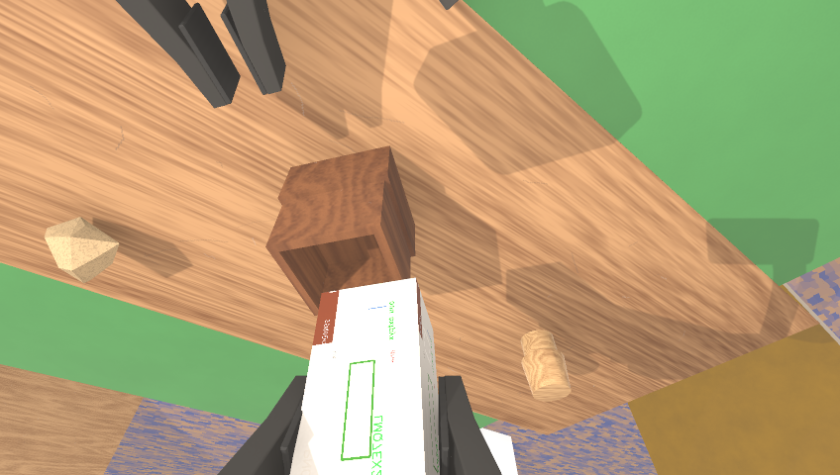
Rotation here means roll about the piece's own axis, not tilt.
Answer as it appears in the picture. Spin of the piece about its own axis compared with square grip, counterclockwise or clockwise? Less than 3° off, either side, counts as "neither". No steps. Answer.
Counterclockwise
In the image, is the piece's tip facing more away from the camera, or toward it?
Away
